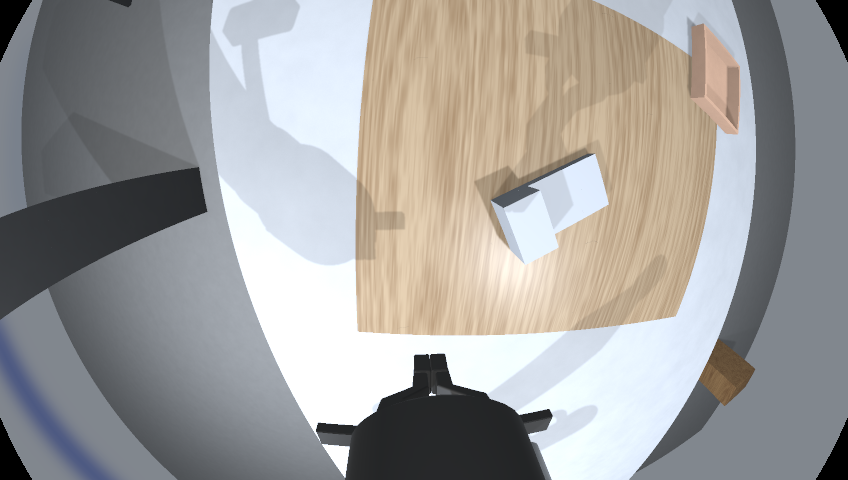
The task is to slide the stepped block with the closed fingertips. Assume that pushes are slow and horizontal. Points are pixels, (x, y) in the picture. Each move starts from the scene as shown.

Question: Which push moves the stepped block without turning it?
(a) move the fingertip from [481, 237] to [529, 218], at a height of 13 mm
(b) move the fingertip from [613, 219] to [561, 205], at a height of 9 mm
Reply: (a)

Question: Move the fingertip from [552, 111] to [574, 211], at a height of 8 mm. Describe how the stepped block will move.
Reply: It slides, and turns clockwise by about 50° (seen from above).

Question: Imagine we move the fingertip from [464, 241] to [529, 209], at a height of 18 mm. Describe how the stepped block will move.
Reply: It slides, and turns clockwise by about 15° (seen from above).

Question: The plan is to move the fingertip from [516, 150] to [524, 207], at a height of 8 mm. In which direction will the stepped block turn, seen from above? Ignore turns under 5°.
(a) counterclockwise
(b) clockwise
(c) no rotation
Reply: a

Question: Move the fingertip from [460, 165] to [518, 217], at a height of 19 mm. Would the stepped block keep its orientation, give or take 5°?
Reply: No.

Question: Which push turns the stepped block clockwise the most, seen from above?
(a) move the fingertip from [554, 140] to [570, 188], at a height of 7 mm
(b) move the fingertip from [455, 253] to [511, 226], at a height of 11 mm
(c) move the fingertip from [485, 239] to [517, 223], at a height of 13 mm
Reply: (a)

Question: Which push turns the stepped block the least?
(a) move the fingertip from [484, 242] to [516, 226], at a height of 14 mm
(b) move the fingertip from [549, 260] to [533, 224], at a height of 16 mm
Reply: (a)

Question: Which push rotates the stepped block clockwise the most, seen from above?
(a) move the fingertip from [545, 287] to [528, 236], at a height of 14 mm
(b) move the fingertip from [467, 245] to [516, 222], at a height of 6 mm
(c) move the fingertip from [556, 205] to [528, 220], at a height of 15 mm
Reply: (a)
